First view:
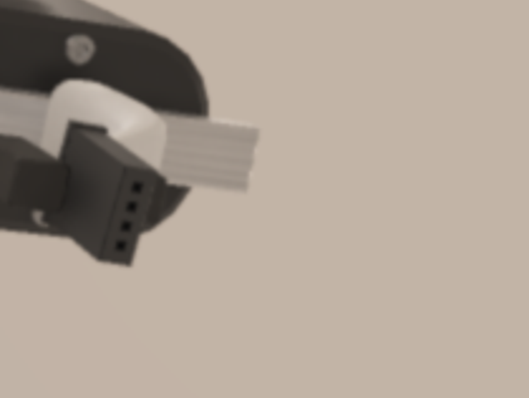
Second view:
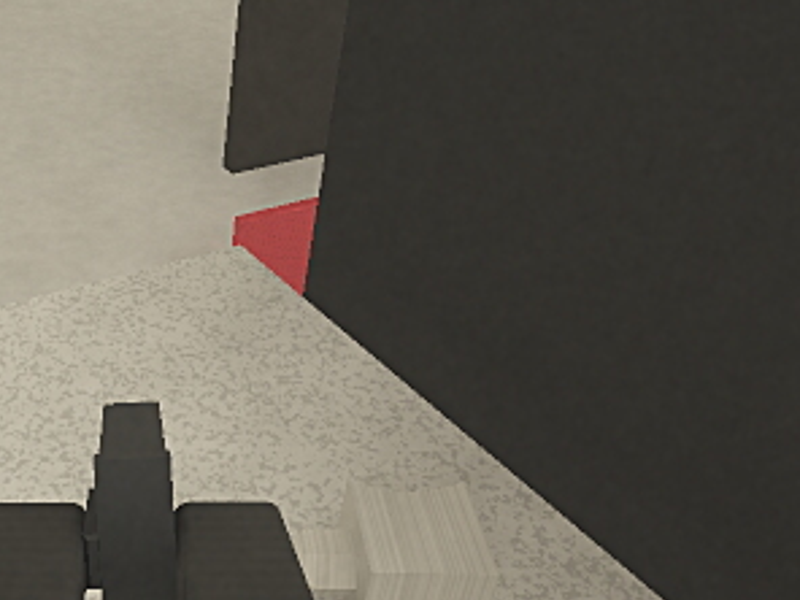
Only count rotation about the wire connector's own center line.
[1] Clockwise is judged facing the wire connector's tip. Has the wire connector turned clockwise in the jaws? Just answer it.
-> Yes

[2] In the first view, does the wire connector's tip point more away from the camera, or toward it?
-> Toward
